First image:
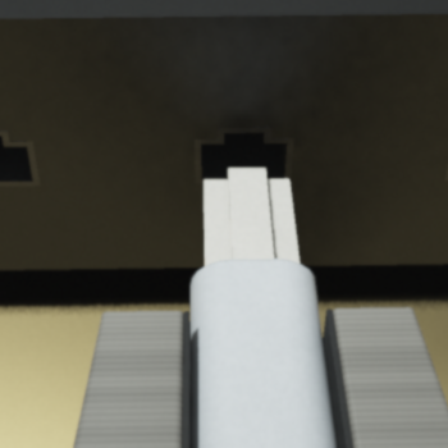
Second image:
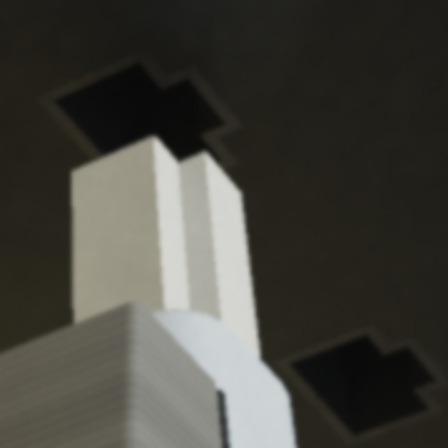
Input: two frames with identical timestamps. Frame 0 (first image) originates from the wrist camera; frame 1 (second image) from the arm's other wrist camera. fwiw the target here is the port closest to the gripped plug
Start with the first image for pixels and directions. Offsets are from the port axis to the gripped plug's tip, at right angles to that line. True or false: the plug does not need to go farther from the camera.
False

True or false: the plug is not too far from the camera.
True

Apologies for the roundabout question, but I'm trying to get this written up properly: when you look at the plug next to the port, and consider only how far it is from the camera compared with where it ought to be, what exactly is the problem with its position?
It's too close to the camera
